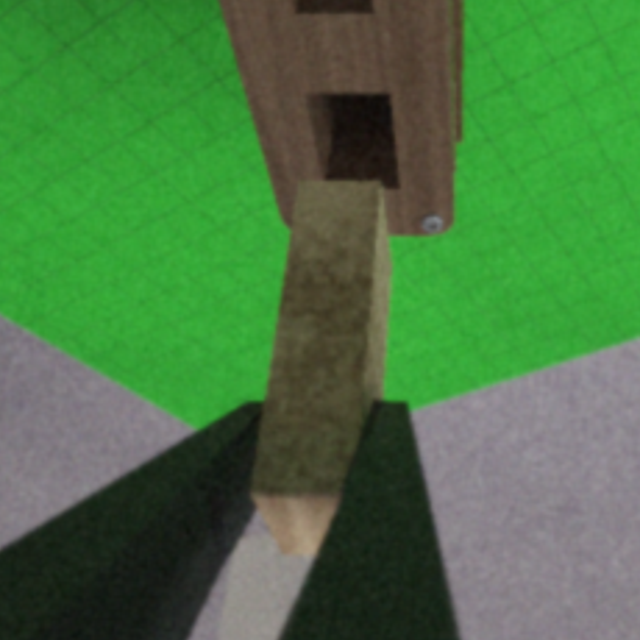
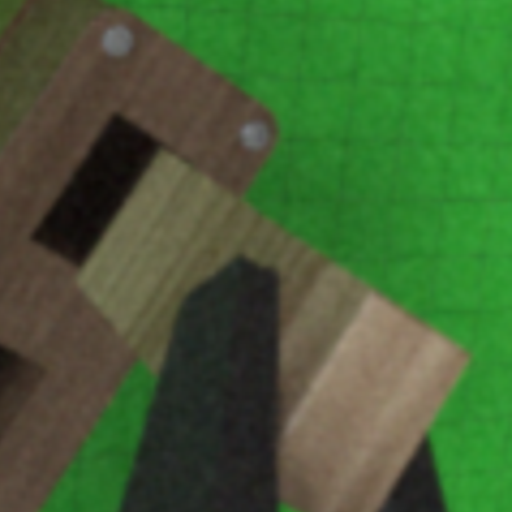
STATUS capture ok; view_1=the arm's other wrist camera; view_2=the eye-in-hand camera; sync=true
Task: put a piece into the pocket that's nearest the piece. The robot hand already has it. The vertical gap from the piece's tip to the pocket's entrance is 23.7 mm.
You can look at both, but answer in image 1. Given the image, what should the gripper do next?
It's lined up and straight, so slide it straight in.
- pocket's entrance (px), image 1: (355, 144)
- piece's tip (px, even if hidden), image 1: (348, 224)
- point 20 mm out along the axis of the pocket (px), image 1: (348, 211)
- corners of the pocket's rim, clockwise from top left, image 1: (304, 93), (390, 93), (400, 189), (324, 189)
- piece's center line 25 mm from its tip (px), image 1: (337, 321)
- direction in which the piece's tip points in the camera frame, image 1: [0.00, -0.87, 0.50]
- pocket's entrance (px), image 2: (113, 199)
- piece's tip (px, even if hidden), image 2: (158, 237)
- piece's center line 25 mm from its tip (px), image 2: (218, 290)
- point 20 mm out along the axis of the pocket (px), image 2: (151, 232)
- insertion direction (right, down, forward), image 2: [-0.43, -0.12, 0.89]
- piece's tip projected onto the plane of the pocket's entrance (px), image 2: (112, 198)
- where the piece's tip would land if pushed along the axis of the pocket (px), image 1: (356, 144)
